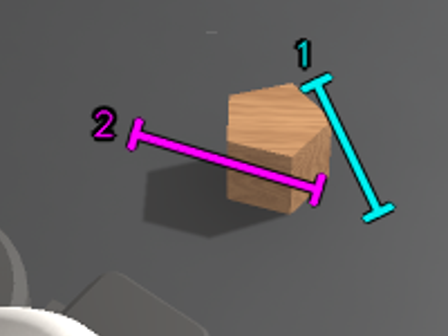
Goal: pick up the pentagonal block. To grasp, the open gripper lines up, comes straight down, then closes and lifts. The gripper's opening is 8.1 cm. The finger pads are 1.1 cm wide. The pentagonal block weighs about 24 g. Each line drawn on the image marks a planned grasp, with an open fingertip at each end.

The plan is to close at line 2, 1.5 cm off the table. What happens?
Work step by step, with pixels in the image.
Open fingertips: (135, 134) and (317, 189)
Way in: clear.
The fingers overlap it by 1.8 cm from their tips.
Width at the pads: 3.2 cm
Once gripped, the pads press on it about 20° from head-on.
Weight: about 24 g
Center of mass: (274, 148), 1.5 cm horizontally from the middle of where it's gripped
The pads can hold that.
Answer: It's held firmly, and lifts cleanly.
